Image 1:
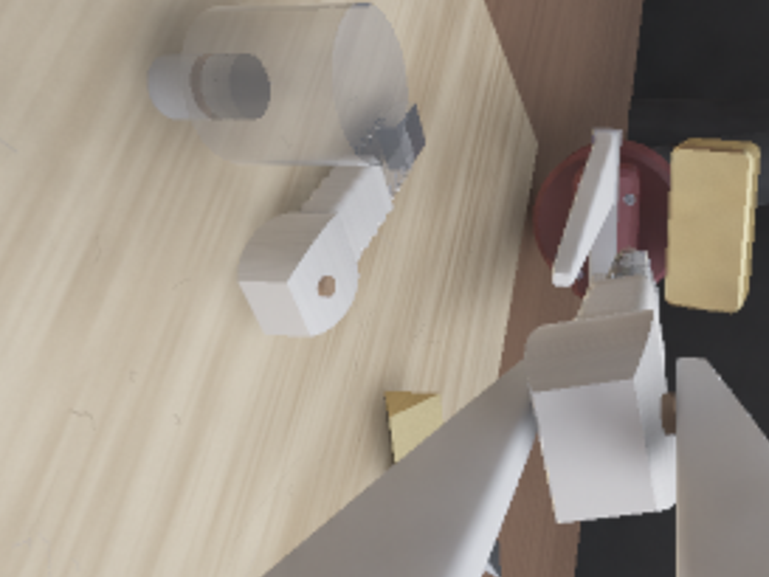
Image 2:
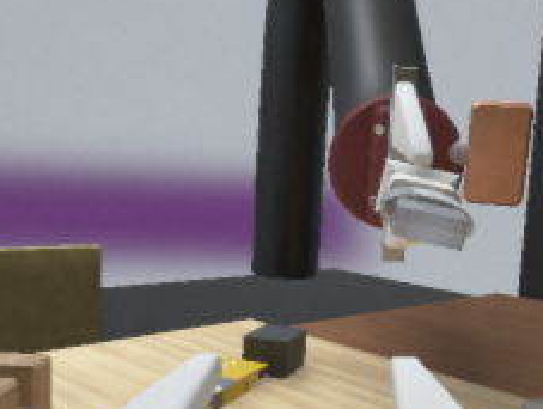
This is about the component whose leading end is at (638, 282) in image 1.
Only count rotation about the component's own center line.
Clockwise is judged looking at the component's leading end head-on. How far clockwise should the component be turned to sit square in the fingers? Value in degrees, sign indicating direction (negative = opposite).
-10
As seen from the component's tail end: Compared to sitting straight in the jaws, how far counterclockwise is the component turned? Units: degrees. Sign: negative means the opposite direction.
10
